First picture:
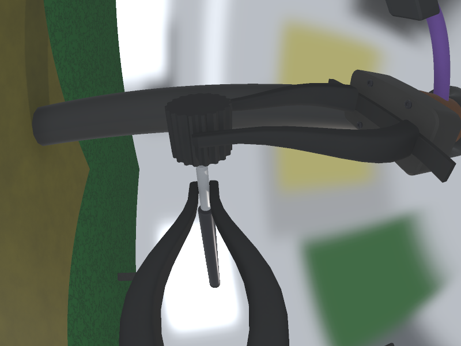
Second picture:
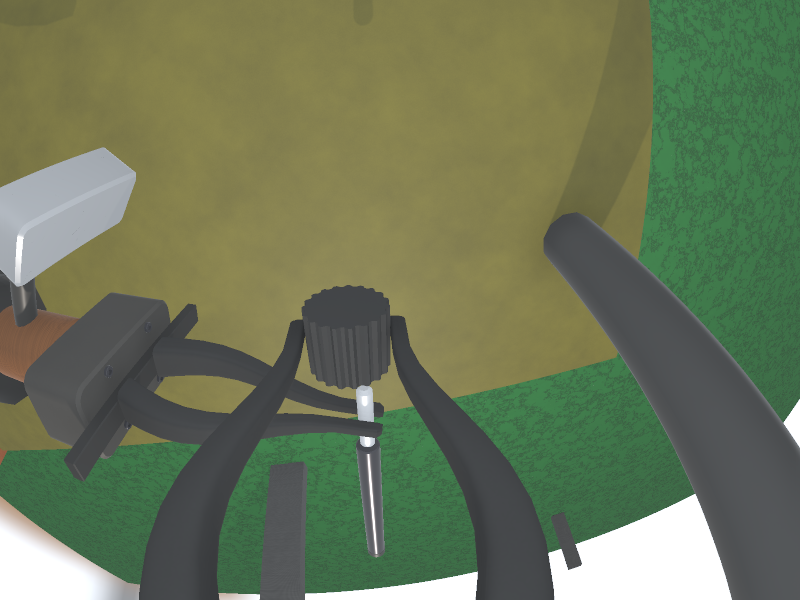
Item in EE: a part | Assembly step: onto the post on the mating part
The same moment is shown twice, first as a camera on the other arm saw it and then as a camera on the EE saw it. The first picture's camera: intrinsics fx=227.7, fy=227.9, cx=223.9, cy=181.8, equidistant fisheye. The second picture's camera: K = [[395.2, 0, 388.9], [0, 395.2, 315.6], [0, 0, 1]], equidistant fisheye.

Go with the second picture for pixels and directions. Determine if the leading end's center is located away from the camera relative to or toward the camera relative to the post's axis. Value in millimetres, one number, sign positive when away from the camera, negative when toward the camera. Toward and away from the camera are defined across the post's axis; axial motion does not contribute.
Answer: 0
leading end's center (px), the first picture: x=201, y=149
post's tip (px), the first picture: x=201, y=165
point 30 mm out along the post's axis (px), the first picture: x=196, y=113
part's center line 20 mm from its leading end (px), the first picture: x=198, y=110
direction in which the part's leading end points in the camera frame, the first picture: [0.02, 0.77, 0.64]
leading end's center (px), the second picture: x=350, y=362
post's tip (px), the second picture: x=364, y=387
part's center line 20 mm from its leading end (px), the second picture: x=346, y=314
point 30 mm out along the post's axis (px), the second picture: x=359, y=320
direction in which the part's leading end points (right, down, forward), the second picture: [0.01, 0.86, 0.52]
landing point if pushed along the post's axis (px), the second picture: x=352, y=389
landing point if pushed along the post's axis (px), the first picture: x=203, y=170
